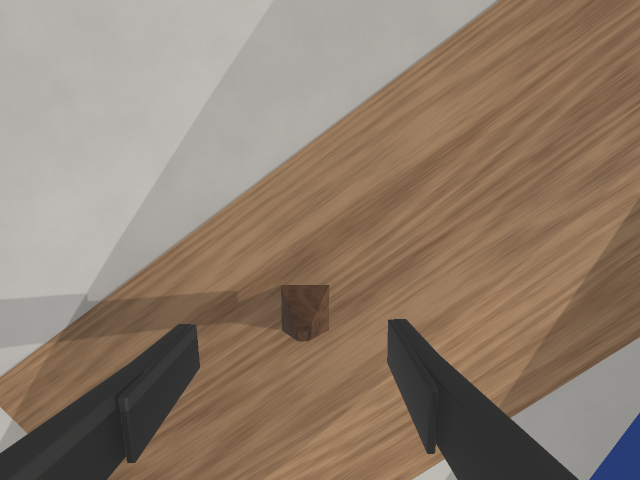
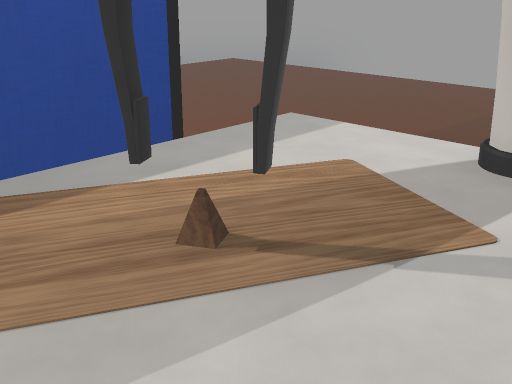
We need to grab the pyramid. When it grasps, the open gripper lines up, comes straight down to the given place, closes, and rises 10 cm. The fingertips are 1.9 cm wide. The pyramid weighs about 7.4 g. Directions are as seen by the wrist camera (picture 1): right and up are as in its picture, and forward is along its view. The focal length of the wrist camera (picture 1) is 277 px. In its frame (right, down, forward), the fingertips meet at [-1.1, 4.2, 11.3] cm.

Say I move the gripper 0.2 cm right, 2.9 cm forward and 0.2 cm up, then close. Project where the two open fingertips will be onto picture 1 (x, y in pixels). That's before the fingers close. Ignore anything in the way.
[228, 319] and [377, 316]

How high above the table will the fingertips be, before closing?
2.7 cm

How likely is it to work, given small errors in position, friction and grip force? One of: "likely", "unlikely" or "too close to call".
likely

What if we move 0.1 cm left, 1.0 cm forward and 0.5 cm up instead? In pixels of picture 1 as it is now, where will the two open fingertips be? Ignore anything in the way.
[207, 327] and [380, 323]

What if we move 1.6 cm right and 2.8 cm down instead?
[237, 415] and [425, 410]
